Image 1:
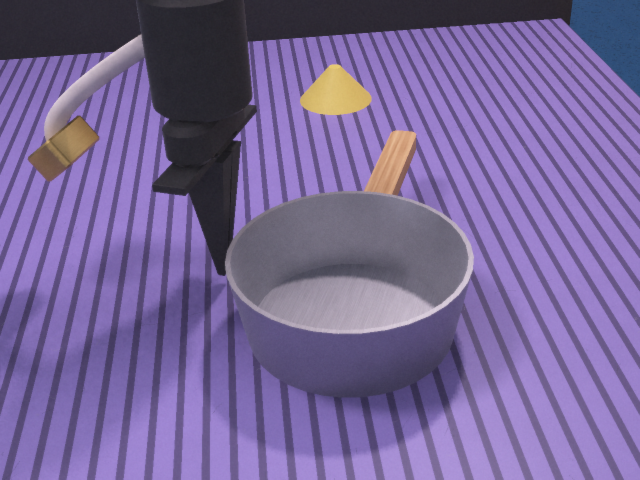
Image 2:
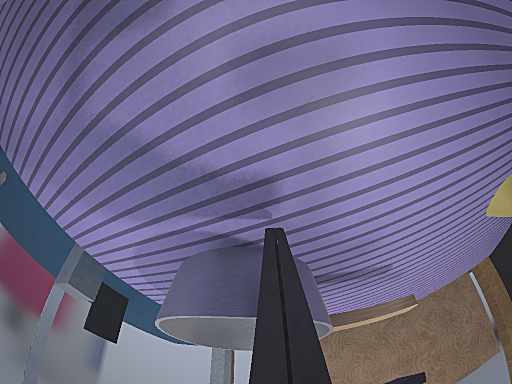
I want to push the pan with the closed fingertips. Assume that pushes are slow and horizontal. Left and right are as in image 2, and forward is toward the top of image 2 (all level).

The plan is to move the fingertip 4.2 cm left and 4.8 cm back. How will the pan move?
It slides, and turns counterclockwise by about 20° (seen from above).
